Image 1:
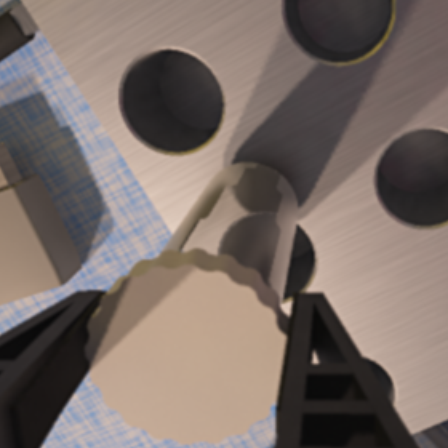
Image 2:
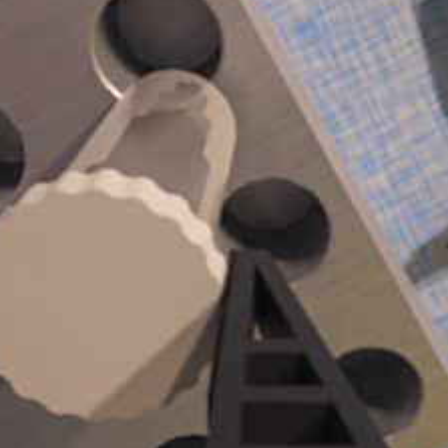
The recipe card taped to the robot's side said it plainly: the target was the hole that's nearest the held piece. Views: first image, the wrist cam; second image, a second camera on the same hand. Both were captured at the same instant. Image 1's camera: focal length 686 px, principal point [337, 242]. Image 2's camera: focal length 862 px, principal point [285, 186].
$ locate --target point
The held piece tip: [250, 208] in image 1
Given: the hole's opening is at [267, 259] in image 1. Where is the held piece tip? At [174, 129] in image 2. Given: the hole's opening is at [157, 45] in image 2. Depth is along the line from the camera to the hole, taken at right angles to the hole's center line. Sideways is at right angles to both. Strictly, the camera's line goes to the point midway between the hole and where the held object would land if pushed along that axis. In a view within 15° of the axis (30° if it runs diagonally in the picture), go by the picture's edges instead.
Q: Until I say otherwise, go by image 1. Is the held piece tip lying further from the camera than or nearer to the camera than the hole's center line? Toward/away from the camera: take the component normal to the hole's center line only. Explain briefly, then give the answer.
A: Image 1: tip at [250, 208], hole at [267, 259]
Image 2: tip at [174, 129], hole at [157, 45]
Let g be the gap along the axis, d the offset away from image 1's camera, and s the offset to the right in image 1
s ≈ -10.2 mm
In image 1 it looks -11.0 mm out along the axis: 0.39 g + 0.92 d + 0.06 s = -11.0
In image 2 it looks 13.7 mm out along the axis: 0.22 g - 0.97 d + 0.07 s = 13.7
Solving: g = 5.5 mm, d = -13.6 mm
=> nearer

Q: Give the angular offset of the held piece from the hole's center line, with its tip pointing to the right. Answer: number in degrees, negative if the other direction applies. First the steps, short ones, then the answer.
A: Tip at [250, 208]
50 mm back along its center line: [219, 283]
If it were straight, that would be at [208, 282]
The difference has a component of 9.9 px to the right
At about 5.09 px/mm, that's 9.9 / 5.09 = 1.9 mm
Its rear end leans asin(1.9 / 50) = 2° that way, so its tip points to the left
=> -2

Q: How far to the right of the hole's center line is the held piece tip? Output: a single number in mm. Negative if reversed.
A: -10.2
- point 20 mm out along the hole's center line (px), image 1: [256, 287]
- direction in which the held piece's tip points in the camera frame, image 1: [0.00, -0.34, 0.94]
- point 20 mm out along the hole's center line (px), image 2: [146, 66]
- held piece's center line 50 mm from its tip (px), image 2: [135, 218]
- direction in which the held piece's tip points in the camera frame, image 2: [0.00, -0.34, 0.94]
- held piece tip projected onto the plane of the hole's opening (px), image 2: [176, 121]
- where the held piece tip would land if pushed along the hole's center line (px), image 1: [253, 202]
